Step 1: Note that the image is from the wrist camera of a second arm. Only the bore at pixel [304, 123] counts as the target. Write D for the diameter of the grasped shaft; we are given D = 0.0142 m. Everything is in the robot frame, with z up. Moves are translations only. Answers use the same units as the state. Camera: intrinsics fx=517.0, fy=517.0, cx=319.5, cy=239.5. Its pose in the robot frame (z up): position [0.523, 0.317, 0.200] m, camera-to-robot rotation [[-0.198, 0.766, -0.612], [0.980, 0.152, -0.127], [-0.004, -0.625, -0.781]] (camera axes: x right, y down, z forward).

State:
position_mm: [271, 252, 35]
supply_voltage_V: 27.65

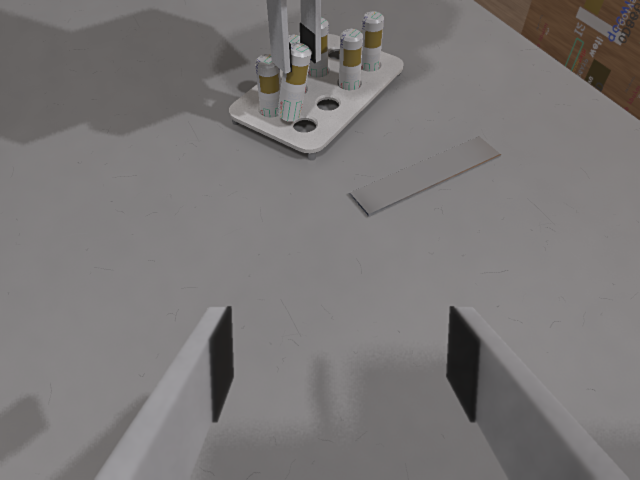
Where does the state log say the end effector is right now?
[271, 252, 35]

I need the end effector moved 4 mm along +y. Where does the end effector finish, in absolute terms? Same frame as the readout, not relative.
[271, 256, 35]

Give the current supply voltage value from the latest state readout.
27.65 V
